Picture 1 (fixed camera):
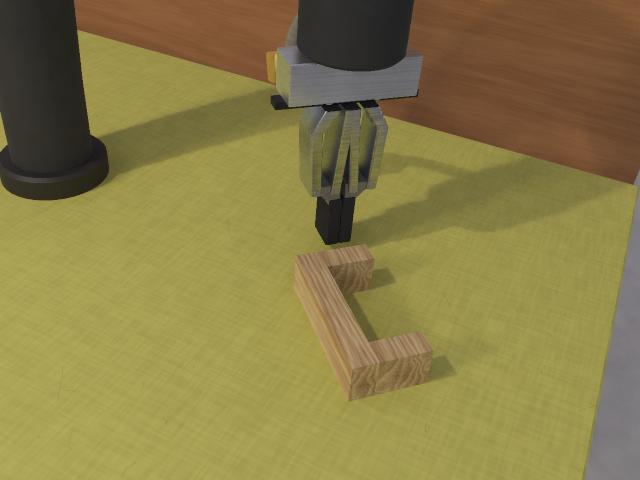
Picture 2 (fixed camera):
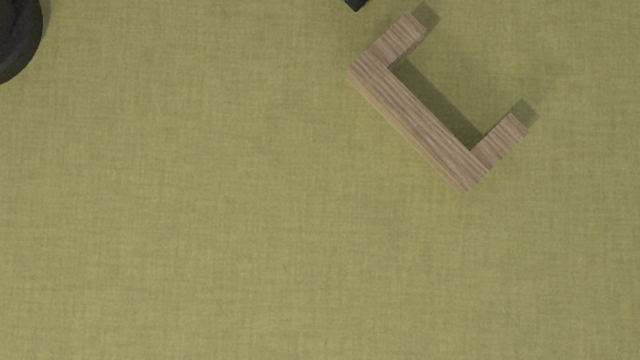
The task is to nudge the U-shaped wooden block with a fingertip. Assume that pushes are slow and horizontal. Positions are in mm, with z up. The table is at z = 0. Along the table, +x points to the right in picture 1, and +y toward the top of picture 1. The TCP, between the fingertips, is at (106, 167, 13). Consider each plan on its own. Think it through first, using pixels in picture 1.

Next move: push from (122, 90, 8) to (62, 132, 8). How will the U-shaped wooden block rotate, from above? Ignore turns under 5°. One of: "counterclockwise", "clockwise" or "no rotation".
Center of mass: (347, 318)
Path: (355, 305) to (272, 262)
Looking along the push, its line passes 20 mm right of the center of mass.
Pushing on the right turns it counterclockwise.
Answer: counterclockwise

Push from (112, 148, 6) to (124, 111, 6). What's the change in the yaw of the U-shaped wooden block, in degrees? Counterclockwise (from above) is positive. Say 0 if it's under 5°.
Center of mass: (347, 318)
Path: (338, 256) to (356, 288)
Looking along the push, its line passes 22 mm left of the center of mass.
Pushing on the left turns it clockwise.
Answer: -7

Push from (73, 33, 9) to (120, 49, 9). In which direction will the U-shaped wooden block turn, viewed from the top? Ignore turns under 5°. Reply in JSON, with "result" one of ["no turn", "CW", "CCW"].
Center of mass: (347, 318)
Path: (281, 363) to (355, 347)
Looking along the push, its line passes 21 mm right of the center of mass.
Pushing on the right turns it counterclockwise.
Answer: {"result": "CCW"}
